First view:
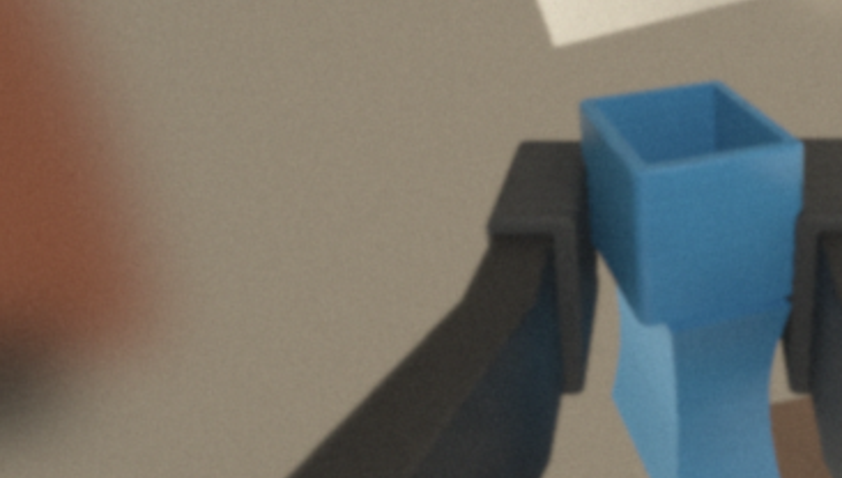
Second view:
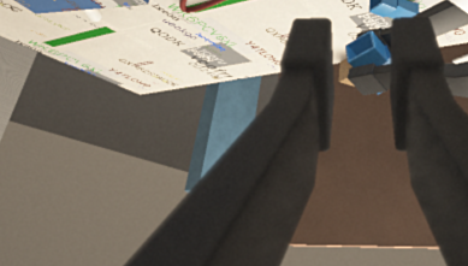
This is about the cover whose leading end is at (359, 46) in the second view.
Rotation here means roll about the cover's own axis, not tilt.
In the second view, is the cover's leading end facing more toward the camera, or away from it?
toward

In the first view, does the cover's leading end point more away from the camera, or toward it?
toward

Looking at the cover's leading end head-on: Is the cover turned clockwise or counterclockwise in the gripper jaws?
counterclockwise
